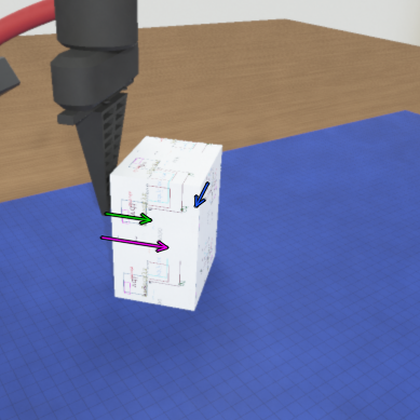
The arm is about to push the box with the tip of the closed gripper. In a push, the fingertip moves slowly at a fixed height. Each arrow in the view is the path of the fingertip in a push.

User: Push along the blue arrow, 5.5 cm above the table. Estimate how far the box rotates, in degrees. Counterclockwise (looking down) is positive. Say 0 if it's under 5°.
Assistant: -14
